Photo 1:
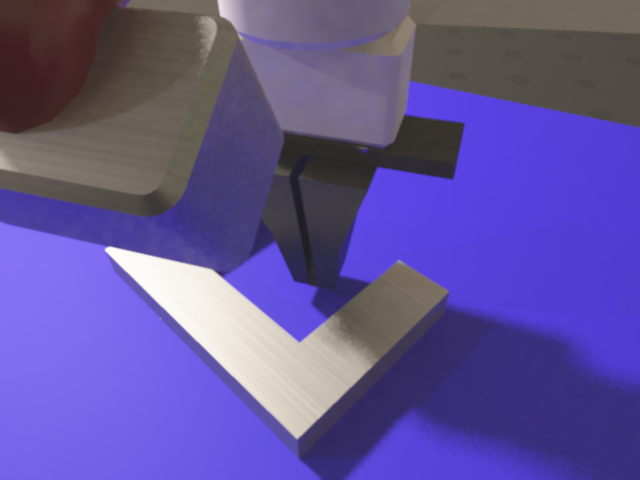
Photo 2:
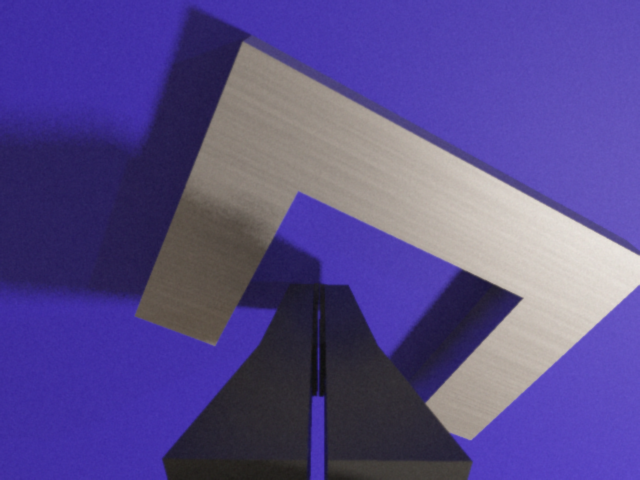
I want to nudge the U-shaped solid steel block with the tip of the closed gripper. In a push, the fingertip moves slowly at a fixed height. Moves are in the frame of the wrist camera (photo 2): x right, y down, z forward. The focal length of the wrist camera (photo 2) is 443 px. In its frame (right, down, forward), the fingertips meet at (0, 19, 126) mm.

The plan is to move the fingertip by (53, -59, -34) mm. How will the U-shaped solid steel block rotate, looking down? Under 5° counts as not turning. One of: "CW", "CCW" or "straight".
CW

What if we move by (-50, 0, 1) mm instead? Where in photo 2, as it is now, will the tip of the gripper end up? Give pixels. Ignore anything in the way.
(146, 307)

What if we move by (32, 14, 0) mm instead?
(429, 355)

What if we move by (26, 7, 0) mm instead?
(409, 331)
